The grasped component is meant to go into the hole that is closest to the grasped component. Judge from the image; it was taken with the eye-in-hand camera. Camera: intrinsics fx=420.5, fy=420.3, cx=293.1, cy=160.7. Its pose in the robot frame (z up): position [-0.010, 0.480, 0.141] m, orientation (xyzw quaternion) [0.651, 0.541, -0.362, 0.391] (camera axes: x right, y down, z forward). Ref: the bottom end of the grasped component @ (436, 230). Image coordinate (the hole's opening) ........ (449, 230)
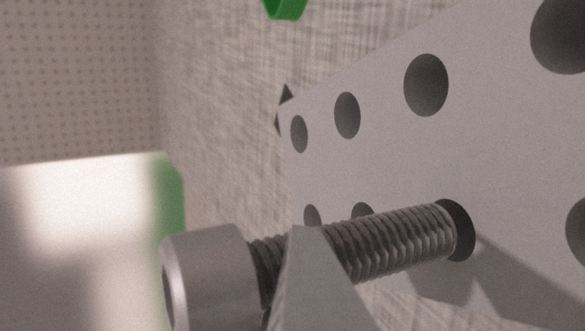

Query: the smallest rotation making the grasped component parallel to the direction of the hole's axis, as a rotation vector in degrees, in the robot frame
[-1, 0, 0]

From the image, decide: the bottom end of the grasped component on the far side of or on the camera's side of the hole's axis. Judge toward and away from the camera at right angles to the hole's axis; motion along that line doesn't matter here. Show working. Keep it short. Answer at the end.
Tip at (436, 230), hole at (449, 230)
Gap along the axis ≈ 2.3 mm
Pushed straight in, it lands at (442, 228)
Its miss has a component of 5.8 px away from the camera
Scale that way ≈ 2.62 px/mm
Offset = 5.8 / 2.62 = 2.2 mm
Answer: far side

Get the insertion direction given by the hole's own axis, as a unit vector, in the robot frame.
[0.00, 0.00, -1.00]
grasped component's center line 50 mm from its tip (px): (267, 272)
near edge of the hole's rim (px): (473, 224)
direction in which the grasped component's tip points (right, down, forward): [0.90, -0.12, 0.42]
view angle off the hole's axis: 46°
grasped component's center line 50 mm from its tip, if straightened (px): (268, 272)
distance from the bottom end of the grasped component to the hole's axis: 2.4 mm
